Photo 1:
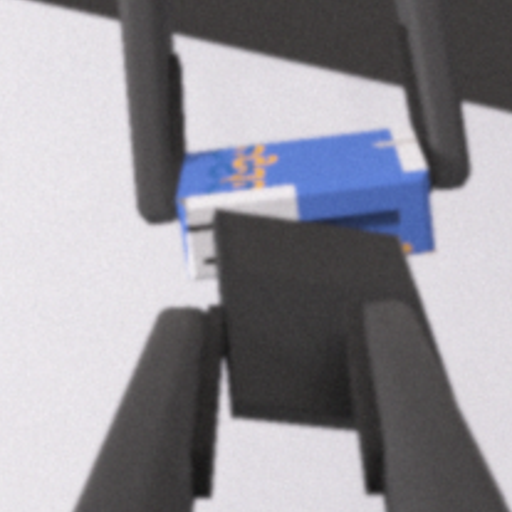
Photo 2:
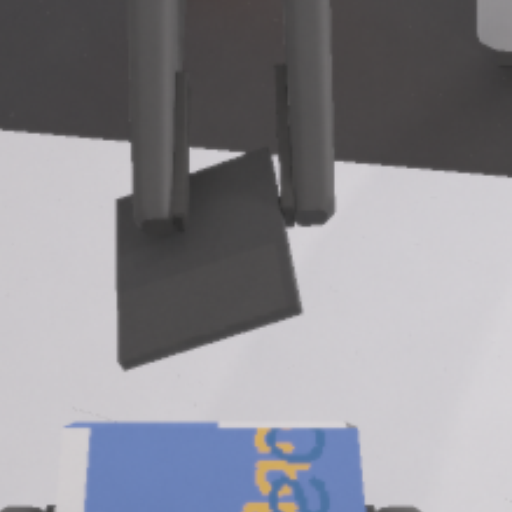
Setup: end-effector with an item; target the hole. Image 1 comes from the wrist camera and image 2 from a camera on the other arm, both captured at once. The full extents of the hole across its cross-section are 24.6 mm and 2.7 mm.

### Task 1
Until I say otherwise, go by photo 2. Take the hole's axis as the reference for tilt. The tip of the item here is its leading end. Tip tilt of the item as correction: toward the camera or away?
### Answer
As correction, the tip should be tilted 13° away from the camera.
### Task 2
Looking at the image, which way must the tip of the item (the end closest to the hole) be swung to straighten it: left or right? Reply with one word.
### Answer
left
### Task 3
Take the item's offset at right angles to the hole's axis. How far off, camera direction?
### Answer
5 mm too close to the camera.
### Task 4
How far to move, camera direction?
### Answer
5 mm away from the camera.
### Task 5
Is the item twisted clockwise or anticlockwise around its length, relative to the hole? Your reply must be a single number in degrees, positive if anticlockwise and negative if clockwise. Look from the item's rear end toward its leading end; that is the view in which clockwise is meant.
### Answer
-21
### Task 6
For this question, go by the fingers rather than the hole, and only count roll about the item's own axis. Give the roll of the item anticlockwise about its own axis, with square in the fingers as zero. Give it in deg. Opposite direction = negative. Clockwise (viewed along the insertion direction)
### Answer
-16
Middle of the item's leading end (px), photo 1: [306, 227]
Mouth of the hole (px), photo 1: [310, 229]
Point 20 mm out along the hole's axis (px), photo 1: [316, 300]
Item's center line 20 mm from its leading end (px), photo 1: [331, 339]
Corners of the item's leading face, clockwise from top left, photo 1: [215, 207], [399, 234], [394, 247], [211, 221]
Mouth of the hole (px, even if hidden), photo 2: [206, 439]
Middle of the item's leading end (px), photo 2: [209, 338]
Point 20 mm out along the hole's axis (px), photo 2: [207, 298]
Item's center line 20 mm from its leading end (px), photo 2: [198, 231]
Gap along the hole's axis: 11 mm
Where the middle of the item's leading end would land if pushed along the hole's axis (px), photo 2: [209, 421]
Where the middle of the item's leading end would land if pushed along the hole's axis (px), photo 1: [303, 193]
